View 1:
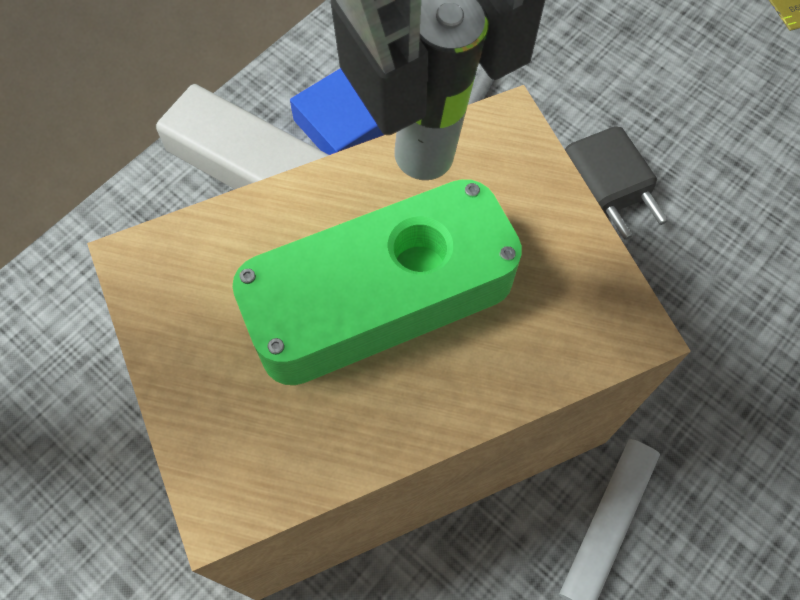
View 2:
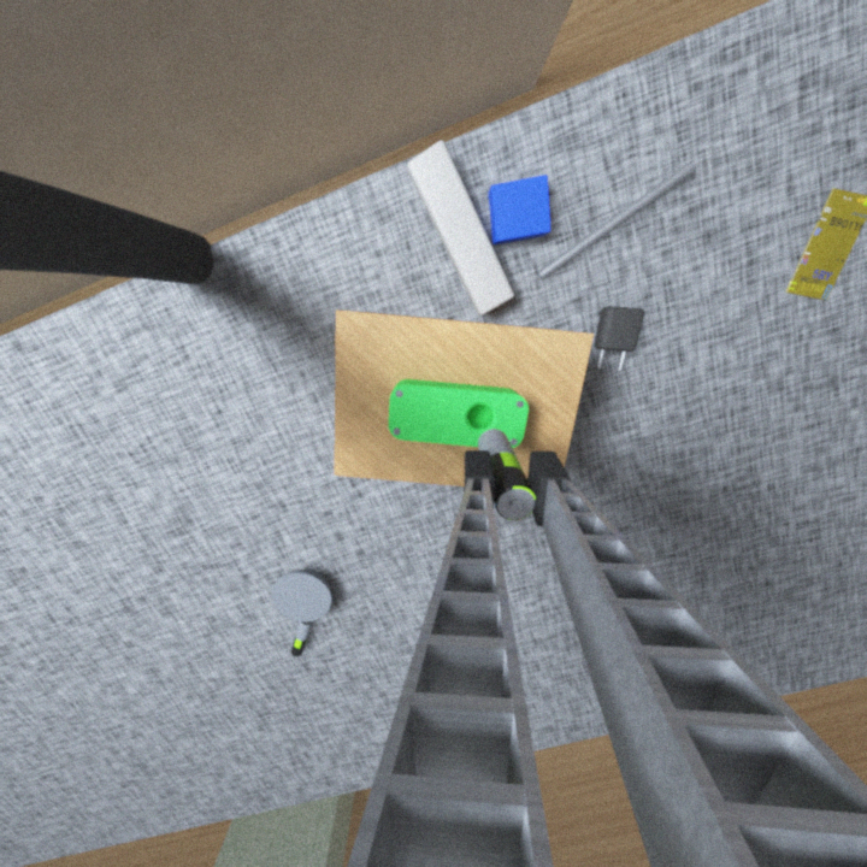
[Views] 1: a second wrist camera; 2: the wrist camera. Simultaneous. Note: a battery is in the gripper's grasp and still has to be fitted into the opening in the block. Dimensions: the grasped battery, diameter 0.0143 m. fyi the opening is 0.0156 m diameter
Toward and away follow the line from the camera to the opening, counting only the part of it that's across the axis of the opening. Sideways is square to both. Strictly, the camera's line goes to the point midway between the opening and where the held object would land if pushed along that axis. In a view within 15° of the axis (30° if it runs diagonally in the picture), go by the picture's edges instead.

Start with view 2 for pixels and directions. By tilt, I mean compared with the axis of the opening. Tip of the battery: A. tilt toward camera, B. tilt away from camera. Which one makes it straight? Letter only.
B
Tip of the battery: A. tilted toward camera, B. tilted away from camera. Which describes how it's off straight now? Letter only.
A
